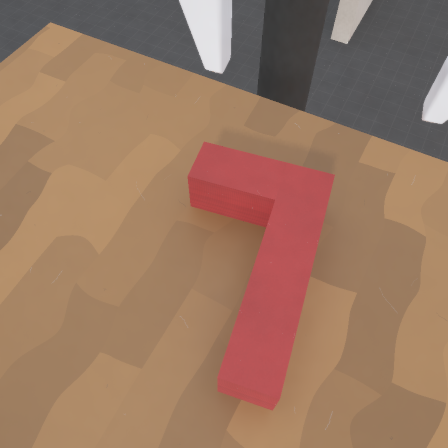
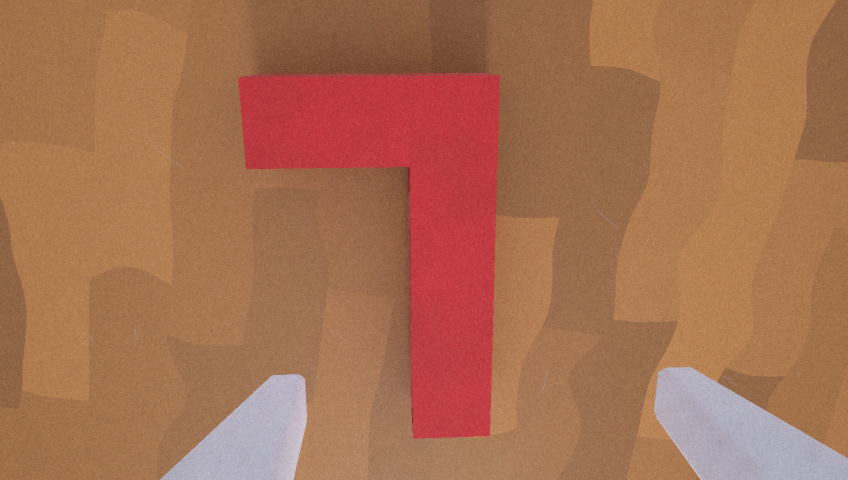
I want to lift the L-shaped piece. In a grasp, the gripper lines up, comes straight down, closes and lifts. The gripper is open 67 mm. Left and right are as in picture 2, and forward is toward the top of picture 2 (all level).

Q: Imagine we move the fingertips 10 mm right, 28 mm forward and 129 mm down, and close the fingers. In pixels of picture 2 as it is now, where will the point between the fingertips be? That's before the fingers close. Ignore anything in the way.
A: (464, 149)

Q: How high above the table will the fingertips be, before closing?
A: 7 mm

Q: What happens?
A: A finger hits the L-shaped piece on the way in.

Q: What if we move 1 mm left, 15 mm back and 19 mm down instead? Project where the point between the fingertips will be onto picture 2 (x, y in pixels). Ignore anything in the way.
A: (464, 408)

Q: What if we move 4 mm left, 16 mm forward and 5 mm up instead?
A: (468, 328)

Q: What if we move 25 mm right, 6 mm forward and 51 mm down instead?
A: (549, 272)
